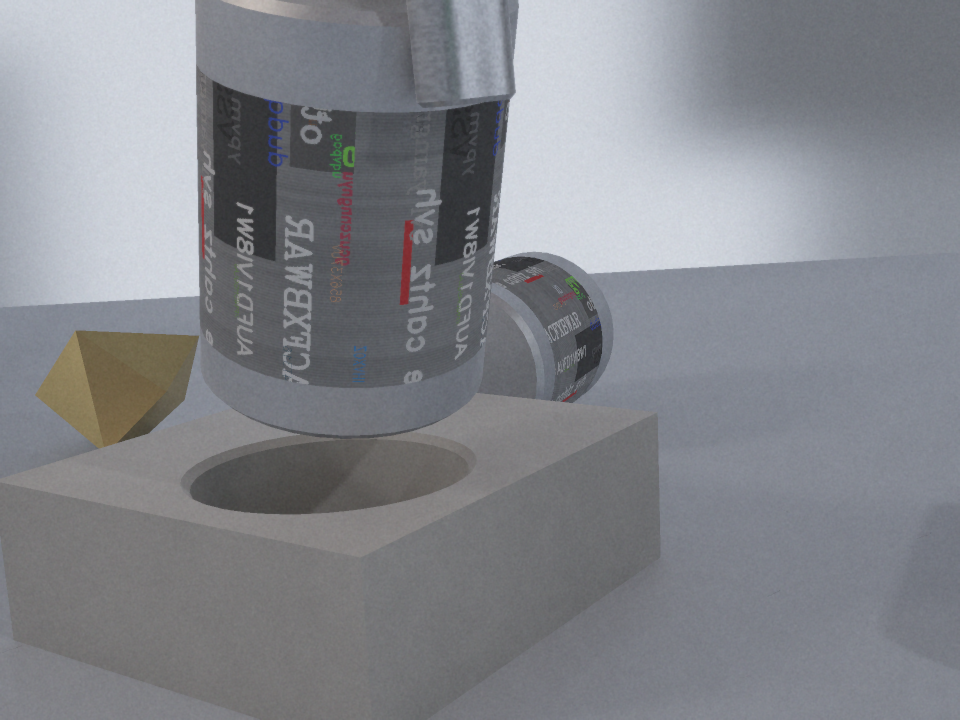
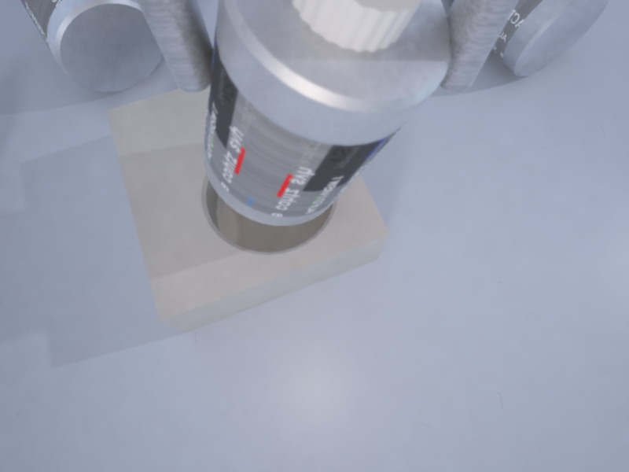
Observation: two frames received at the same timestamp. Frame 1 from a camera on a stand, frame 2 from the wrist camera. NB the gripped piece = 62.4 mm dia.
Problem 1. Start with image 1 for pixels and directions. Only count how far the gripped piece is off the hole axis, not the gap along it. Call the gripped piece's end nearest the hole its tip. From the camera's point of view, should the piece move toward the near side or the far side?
Toward the far side.
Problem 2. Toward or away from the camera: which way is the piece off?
Toward the camera
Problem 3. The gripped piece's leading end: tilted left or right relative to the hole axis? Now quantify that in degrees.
Left, 6 deg
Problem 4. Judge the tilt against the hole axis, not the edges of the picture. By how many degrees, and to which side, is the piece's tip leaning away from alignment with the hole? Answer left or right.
6 degrees, left
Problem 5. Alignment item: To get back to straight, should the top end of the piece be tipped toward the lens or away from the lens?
The top end should be tipped 17° away from the lens.
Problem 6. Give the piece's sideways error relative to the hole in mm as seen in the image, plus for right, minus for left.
+4.4 mm
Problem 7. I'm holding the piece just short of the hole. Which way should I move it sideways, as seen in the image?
Left.
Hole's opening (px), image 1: [330, 467]
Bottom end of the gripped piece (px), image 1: [343, 371]
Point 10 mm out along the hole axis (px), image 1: [327, 425]
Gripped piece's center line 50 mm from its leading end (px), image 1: [352, 157]
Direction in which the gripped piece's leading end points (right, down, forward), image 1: [-0.09, 0.89, 0.45]
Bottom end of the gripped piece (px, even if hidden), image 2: [275, 160]
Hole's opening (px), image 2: [270, 189]
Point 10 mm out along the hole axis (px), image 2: [267, 179]
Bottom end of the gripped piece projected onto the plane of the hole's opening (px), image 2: [279, 185]
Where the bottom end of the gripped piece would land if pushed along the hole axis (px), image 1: [350, 469]
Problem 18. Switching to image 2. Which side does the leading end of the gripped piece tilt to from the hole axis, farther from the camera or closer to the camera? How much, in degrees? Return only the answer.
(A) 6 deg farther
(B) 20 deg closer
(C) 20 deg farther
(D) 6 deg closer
A
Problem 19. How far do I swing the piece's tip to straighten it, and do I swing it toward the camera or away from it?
6°, toward the camera
